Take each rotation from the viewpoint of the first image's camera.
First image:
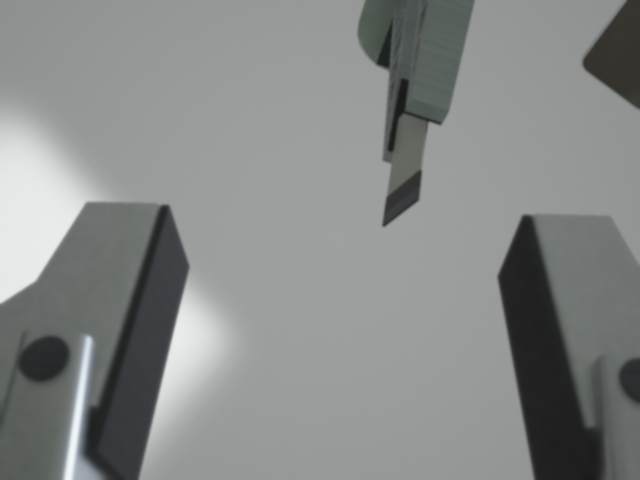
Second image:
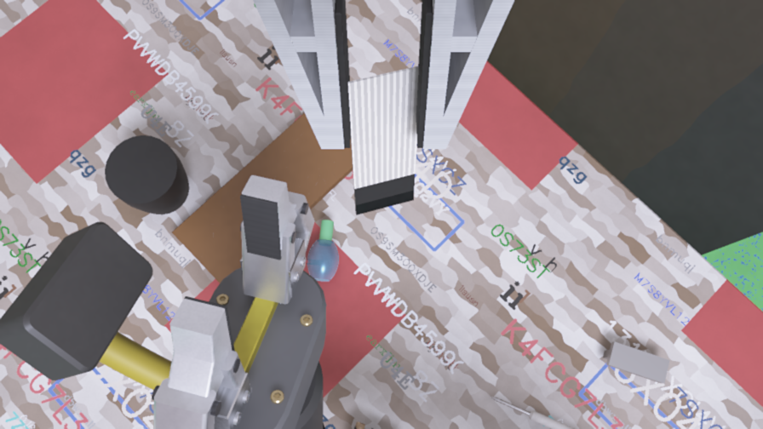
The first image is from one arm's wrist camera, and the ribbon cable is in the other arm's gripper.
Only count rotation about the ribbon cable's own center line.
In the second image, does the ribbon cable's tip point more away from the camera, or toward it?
away
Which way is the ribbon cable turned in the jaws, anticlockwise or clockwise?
clockwise
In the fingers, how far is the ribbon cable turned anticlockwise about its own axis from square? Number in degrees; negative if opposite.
-18
